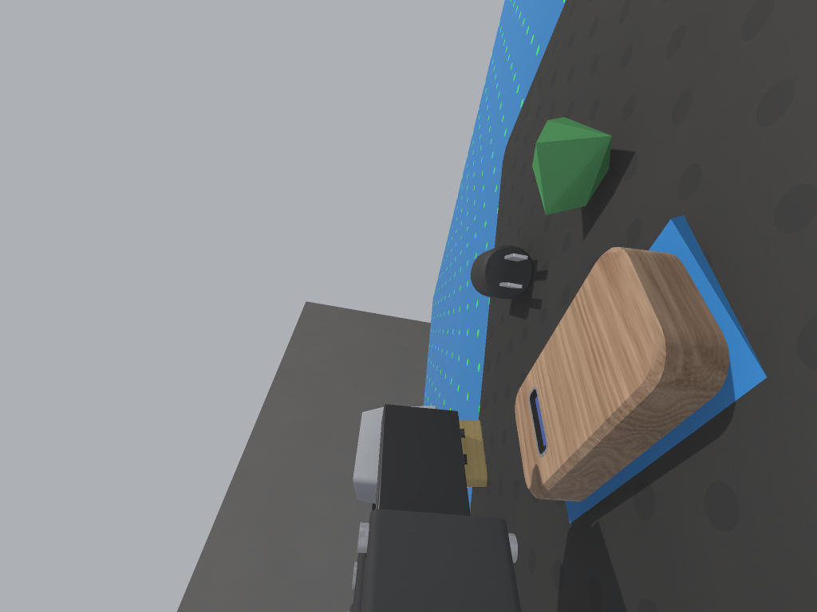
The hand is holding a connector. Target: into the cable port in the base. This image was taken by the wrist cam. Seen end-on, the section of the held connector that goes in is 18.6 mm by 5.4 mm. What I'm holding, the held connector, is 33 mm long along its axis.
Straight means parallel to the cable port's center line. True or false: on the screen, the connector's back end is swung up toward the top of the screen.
False

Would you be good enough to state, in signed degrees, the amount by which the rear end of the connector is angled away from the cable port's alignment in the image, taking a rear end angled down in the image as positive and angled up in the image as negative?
+5.3°

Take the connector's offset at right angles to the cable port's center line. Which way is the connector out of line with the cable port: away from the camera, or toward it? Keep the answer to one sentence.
It is out of line toward the camera.

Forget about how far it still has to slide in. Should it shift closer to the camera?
No

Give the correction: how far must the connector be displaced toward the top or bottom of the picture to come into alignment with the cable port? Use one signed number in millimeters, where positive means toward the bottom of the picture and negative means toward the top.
-10 mm

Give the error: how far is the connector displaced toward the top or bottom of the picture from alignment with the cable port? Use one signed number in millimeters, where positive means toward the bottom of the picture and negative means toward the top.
+10 mm

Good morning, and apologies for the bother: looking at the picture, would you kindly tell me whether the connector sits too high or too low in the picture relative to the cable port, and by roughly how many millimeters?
Too low, by 10 mm

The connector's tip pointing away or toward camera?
toward
